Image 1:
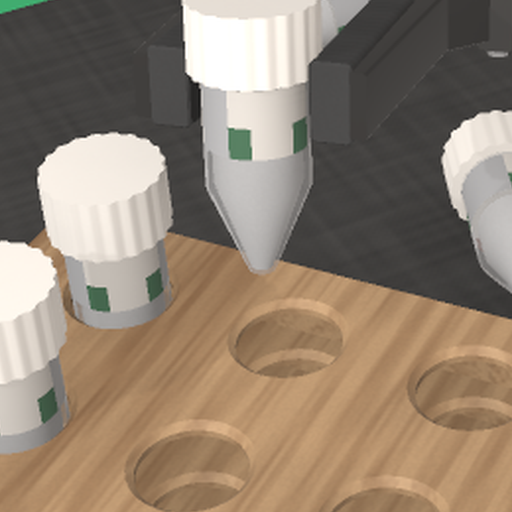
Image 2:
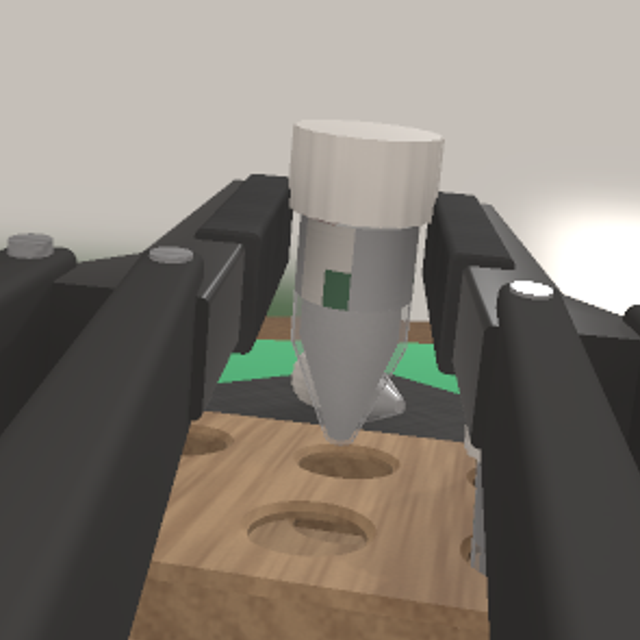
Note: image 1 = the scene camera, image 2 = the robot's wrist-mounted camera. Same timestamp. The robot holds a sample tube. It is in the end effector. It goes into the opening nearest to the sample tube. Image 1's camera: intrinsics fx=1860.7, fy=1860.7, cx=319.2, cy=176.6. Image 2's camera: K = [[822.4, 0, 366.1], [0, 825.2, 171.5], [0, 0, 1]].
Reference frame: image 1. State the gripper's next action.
Tilt the sample tube's rear end 3° left and 11° toward the camera, pivoting on its bottom. Shift the sample tube 4 mm right and 2 mm toward the camera. Then slide it straight in.
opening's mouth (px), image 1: (288, 337)
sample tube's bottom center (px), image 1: (262, 268)
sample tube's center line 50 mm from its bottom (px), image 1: (253, 35)
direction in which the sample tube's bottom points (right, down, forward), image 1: [0.02, 0.91, 0.41]
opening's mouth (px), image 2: (308, 526)
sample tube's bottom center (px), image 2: (339, 438)
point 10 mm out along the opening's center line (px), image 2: (312, 472)
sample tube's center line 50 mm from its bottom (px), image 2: (364, 174)
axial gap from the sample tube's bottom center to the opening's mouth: 17 mm
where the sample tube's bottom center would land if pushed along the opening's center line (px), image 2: (332, 529)
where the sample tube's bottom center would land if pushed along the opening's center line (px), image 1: (269, 331)
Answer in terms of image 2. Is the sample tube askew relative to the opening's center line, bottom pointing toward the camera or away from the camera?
away
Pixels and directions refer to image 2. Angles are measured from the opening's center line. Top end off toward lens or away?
toward
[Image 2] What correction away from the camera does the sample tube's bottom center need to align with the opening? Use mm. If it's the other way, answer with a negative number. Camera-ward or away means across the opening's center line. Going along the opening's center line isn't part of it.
1
